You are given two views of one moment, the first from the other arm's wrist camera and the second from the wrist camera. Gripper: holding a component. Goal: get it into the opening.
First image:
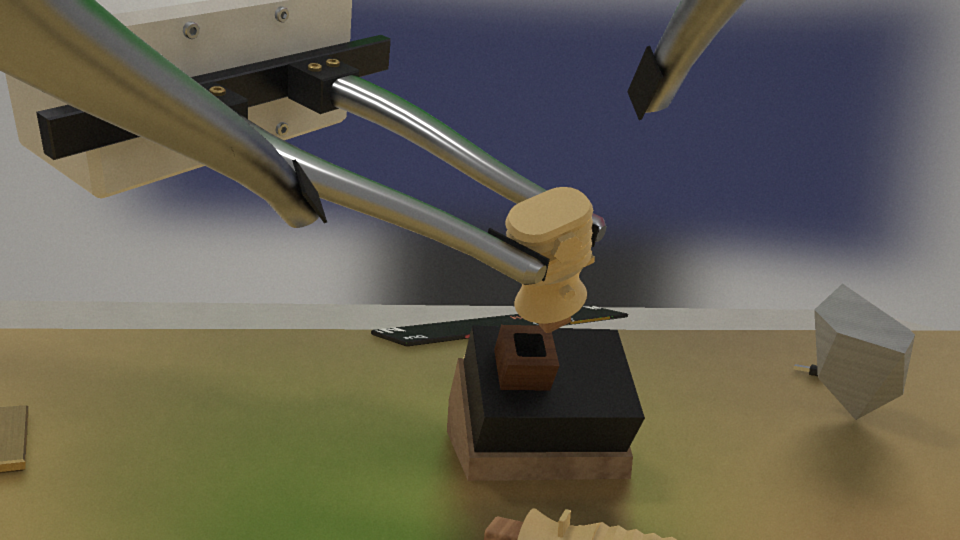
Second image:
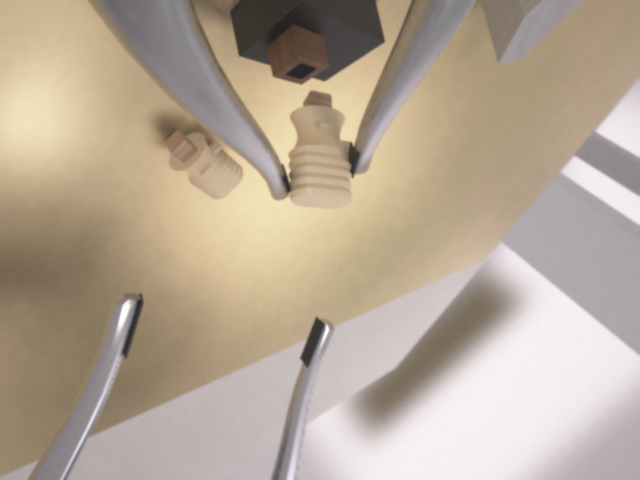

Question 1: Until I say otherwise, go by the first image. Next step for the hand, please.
Tilt the component's back end 13° right and 6° to the far side, pivoting on its tip. Turn it 23° clockwise, as seen from its back end. Shift the component 3 mm left and 3 mm to the near side. Then push it straight in.
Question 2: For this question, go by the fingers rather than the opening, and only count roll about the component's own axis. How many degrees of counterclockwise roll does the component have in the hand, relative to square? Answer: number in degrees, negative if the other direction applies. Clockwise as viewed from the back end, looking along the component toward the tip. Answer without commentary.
-23
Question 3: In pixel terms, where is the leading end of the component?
[551, 318]
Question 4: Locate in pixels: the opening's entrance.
[529, 344]
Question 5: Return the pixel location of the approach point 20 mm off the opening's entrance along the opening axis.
[545, 297]
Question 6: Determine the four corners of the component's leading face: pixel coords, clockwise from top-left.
[530, 315], [555, 303], [571, 321], [546, 334]
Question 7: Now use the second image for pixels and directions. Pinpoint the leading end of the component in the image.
[317, 98]
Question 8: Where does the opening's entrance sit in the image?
[301, 71]
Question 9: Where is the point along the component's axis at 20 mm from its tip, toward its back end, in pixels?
[319, 147]
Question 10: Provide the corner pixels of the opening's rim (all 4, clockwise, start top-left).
[284, 74], [300, 62], [317, 68], [301, 79]
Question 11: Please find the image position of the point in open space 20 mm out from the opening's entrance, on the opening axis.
[312, 123]
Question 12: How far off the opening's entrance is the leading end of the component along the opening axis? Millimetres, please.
10 mm
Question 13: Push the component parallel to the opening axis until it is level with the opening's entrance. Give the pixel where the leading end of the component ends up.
[311, 72]
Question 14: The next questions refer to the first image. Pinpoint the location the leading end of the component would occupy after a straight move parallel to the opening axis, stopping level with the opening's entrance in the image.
[543, 341]
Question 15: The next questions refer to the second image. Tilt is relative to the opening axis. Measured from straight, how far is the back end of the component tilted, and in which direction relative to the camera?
11°, toward the camera
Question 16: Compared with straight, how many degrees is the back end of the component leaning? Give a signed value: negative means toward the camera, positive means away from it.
-11°
